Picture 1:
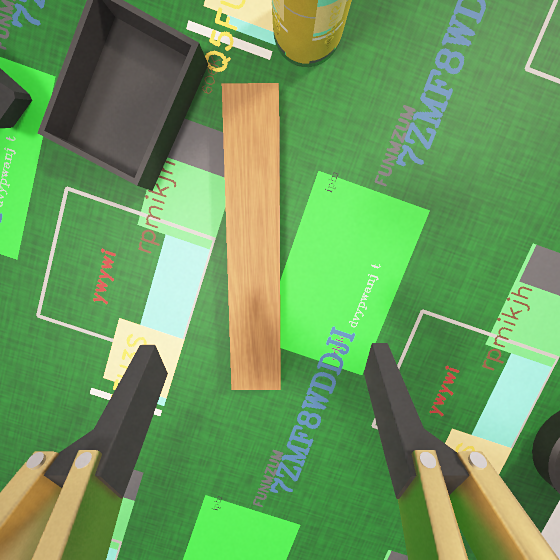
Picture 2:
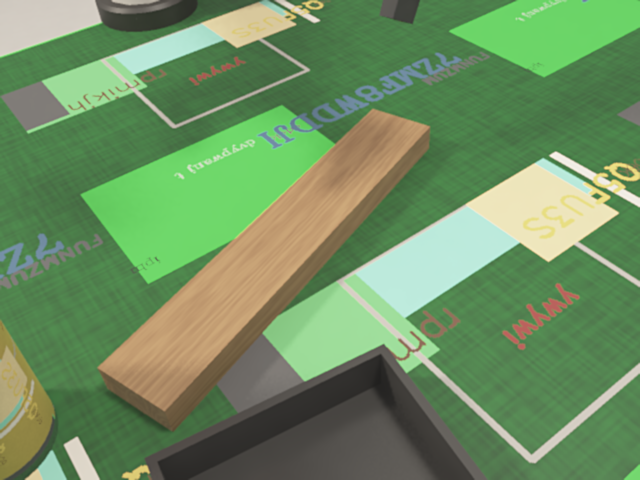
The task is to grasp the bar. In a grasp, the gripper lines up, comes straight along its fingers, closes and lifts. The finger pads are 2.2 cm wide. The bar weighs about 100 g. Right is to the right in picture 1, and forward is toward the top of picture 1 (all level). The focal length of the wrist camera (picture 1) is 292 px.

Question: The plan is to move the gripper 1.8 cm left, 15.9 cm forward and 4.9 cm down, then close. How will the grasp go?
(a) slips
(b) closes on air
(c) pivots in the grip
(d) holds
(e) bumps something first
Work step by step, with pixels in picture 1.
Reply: Open fingertips: (150, 49) and (322, 45)
Their height above the table: 7.4 cm
Way in: clear.
Between the pads: nothing. They close 10.2 cm to the side of it.
Answer: b
